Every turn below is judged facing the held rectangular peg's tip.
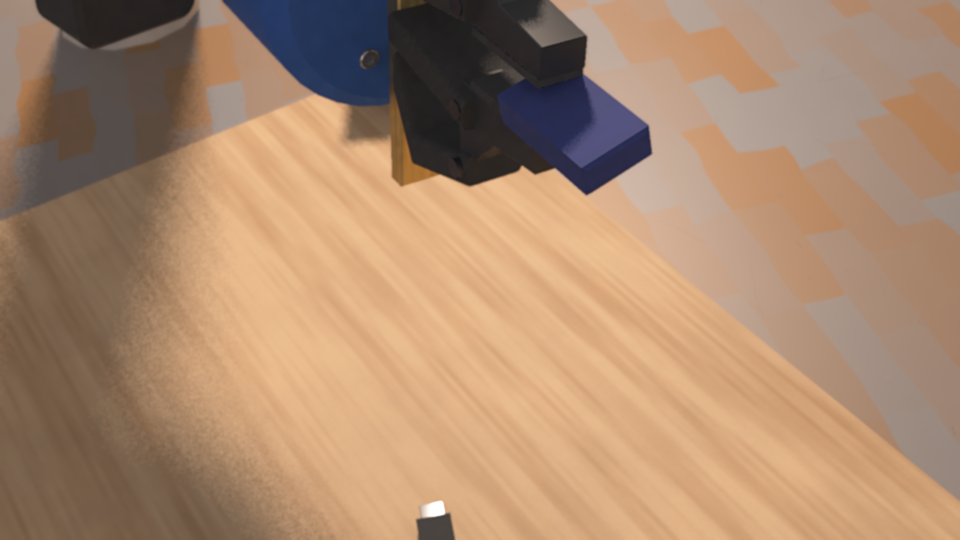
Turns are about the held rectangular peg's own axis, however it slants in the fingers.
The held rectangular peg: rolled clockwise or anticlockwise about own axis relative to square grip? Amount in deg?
Anticlockwise, 16°
